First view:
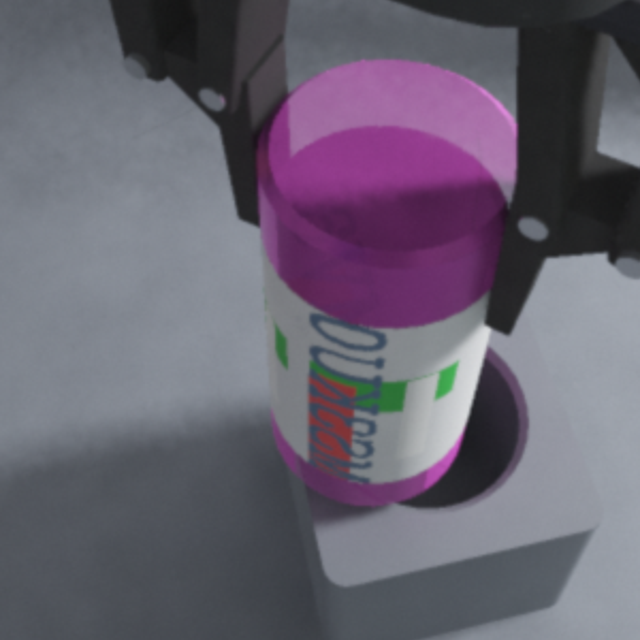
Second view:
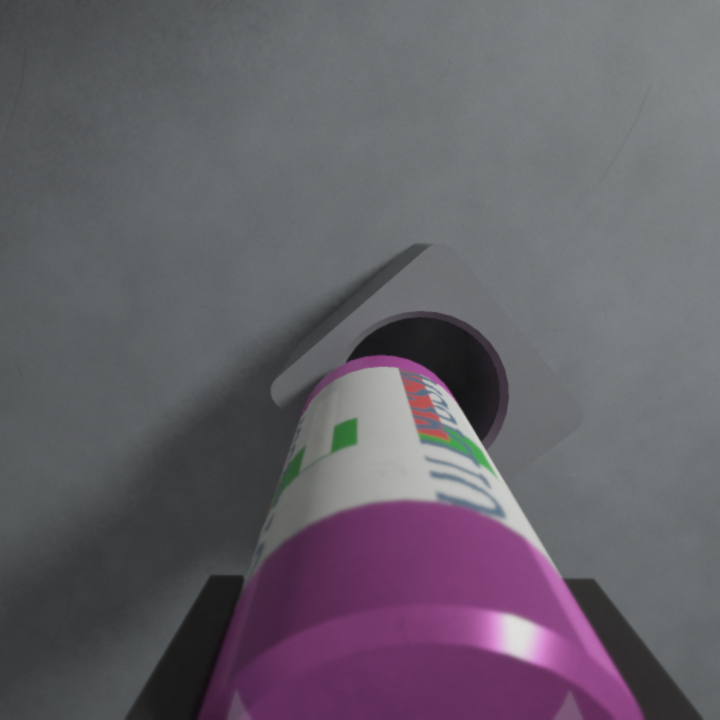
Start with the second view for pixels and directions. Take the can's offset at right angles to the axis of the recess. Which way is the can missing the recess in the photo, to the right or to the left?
It's missing it to the left.
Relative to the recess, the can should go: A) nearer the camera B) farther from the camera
A
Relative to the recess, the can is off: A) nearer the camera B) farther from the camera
B
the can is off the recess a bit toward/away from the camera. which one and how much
away, 7 mm
